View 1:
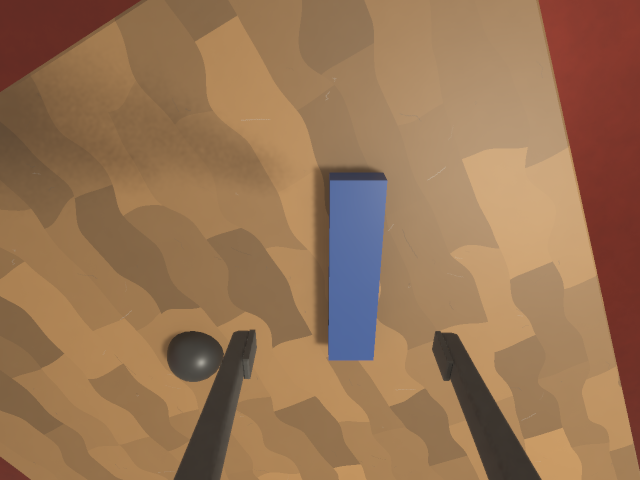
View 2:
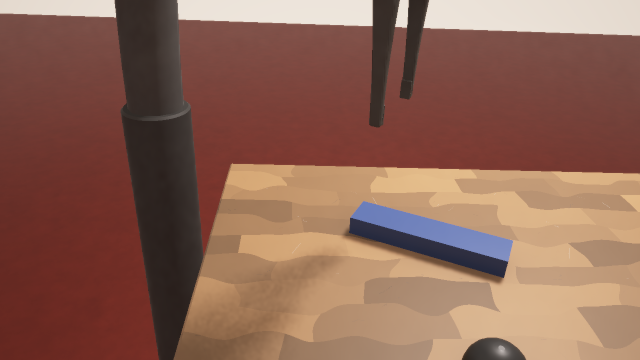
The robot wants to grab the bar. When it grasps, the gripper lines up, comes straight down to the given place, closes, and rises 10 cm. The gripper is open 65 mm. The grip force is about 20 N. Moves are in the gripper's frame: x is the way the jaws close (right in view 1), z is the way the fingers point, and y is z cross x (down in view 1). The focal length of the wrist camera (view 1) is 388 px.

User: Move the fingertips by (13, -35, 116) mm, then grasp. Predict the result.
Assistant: The fingers miss it, and close on air.

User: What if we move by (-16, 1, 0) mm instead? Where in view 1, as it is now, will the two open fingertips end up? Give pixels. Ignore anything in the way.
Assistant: (211, 339) and (388, 341)

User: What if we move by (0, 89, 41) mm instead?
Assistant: (276, 413) and (391, 414)
